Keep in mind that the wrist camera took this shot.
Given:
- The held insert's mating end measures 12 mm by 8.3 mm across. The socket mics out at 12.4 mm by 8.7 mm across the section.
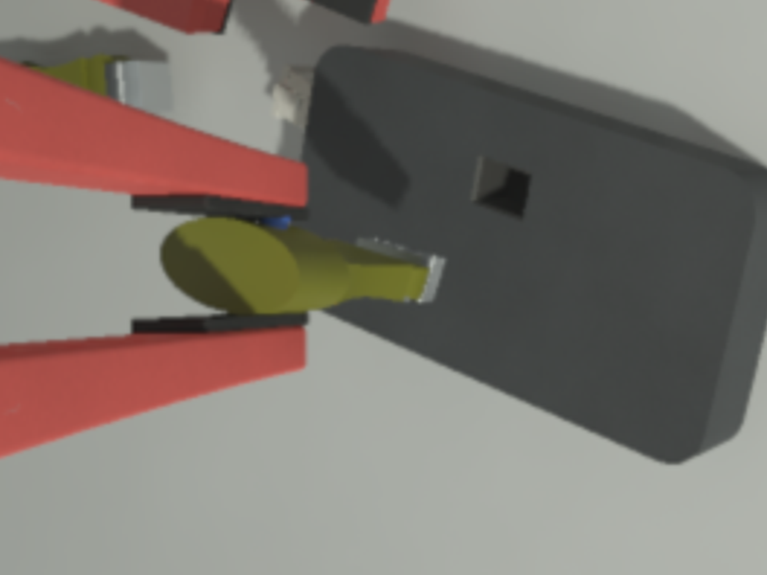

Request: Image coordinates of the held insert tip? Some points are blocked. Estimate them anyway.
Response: (409,270)
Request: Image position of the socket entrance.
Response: (501,187)
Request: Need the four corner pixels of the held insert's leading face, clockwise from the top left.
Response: (386,241), (444,258), (432,299), (373,281)
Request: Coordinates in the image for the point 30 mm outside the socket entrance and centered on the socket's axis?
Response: (386,194)
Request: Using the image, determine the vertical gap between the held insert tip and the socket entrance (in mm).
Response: 21
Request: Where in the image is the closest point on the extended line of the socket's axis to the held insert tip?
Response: (425,192)
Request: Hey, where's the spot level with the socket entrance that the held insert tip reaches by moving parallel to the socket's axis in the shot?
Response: (484,259)
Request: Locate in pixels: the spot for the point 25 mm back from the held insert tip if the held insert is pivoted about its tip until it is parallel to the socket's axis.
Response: (298,285)
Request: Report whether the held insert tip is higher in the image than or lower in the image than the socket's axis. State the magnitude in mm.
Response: 14 mm lower
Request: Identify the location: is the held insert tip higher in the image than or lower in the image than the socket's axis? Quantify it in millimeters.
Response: 14 mm lower
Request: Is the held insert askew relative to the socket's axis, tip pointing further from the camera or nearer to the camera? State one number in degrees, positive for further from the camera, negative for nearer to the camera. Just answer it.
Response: 25
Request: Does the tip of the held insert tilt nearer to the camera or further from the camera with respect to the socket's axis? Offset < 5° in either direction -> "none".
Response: further
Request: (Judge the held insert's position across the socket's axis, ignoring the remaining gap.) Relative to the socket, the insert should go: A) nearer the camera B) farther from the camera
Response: A
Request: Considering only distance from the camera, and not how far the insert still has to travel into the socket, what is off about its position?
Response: It is too far from the camera
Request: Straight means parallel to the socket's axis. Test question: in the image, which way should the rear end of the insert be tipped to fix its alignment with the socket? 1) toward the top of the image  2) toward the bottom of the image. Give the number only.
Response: 2
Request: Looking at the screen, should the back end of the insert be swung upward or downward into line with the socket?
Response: downward
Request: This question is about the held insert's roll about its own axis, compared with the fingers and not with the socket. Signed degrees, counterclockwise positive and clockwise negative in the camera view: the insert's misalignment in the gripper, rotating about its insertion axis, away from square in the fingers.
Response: -18°
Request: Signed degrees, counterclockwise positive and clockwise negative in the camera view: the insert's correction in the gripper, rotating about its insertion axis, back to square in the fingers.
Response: 18°
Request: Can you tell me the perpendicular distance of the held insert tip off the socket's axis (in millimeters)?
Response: 15
